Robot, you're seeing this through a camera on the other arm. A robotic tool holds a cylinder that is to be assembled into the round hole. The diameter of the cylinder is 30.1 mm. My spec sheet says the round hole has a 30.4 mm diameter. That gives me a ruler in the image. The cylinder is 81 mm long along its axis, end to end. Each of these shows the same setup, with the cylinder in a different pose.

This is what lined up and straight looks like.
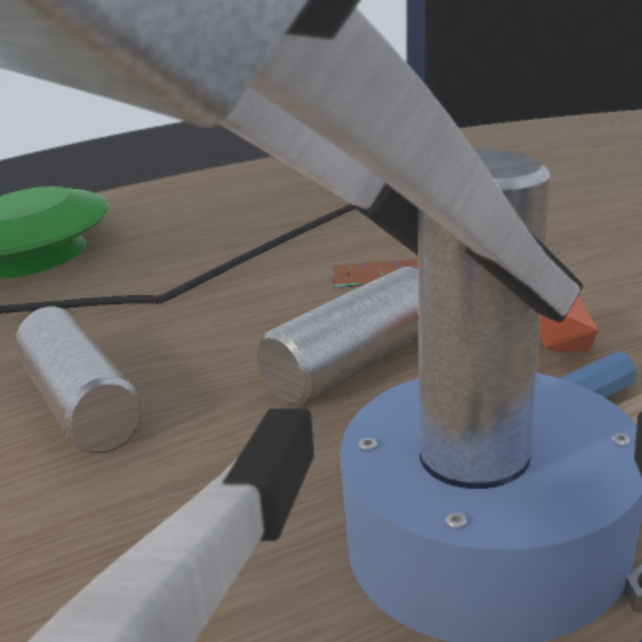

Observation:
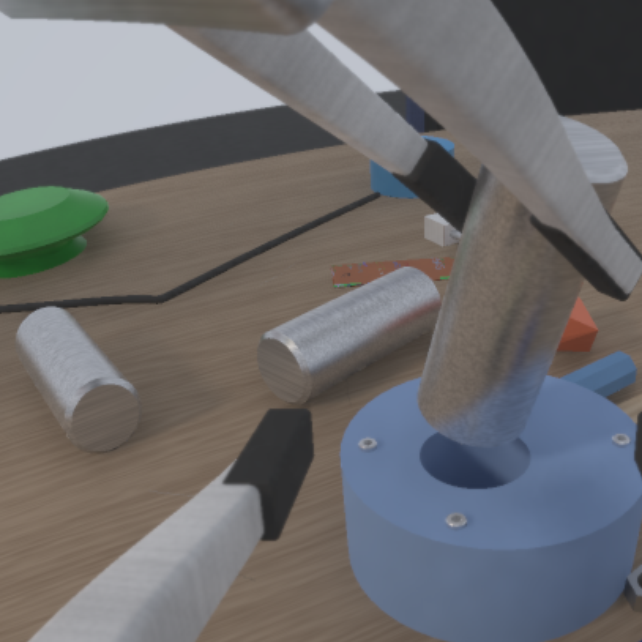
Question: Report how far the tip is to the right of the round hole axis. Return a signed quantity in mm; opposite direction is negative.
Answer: -1
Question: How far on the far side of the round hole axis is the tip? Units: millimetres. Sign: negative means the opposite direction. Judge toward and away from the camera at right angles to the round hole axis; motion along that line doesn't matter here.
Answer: +2
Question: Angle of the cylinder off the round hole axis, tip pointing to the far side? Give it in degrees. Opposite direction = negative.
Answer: +10
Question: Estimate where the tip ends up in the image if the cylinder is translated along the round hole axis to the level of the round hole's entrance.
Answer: [469, 449]

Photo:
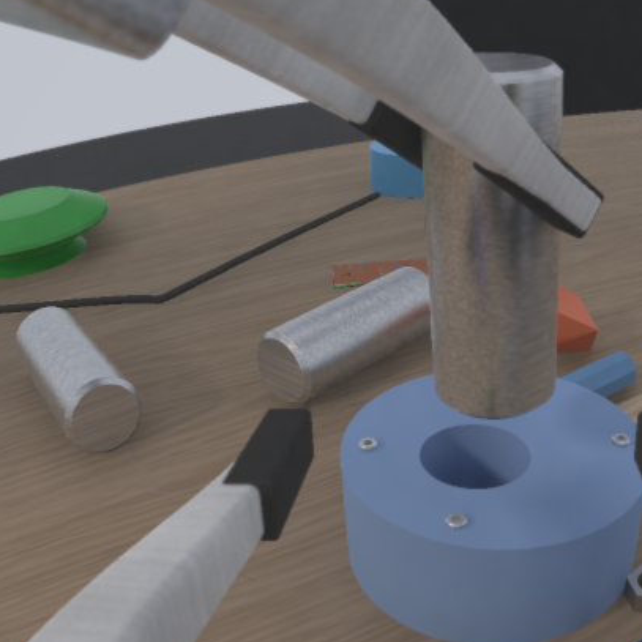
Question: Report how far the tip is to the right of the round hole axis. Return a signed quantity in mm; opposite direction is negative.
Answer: +5
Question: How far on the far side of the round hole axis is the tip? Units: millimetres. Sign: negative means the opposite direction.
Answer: -7
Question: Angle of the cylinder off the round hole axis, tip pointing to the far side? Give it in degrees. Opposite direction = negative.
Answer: +1
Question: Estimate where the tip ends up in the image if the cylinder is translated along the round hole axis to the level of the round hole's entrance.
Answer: [491, 470]
